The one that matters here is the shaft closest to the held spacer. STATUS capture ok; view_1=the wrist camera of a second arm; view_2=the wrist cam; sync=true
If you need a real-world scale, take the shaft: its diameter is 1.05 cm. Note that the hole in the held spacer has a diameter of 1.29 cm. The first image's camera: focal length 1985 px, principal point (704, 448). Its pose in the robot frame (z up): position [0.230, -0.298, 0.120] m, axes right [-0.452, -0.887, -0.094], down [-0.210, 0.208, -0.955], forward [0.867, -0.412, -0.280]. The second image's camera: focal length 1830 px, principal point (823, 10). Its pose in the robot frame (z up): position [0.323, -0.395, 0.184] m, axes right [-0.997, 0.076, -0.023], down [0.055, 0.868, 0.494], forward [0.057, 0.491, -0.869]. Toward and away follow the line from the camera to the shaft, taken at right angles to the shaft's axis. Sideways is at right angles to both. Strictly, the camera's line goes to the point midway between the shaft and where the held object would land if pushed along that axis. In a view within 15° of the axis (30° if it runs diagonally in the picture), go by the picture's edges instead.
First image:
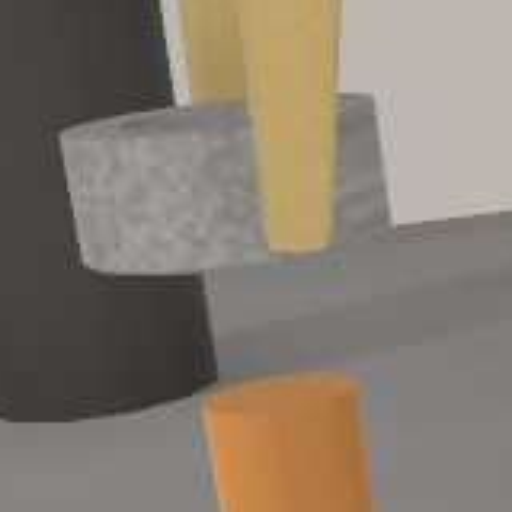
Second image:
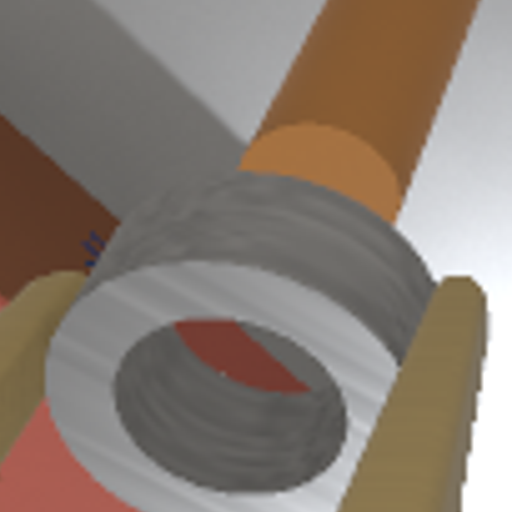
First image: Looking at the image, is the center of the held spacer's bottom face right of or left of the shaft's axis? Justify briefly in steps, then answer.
Leading end at (240, 243), shaft at (279, 392)
Gap along the axis ≈ 10.6 mm
Pushed straight on, it lands at (264, 395)
Its miss has a component of 15.2 px left
Scale that way ≈ 14.83 px/mm
Offset = 15.2 / 14.83 = 1.0 mm
=> Left
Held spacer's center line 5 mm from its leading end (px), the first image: (228, 169)
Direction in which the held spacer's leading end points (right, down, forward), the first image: [0.09, 0.96, 0.28]
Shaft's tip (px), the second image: (319, 192)
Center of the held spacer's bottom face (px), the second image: (275, 310)
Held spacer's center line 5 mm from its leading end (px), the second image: (250, 365)
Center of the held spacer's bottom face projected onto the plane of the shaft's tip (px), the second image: (321, 205)
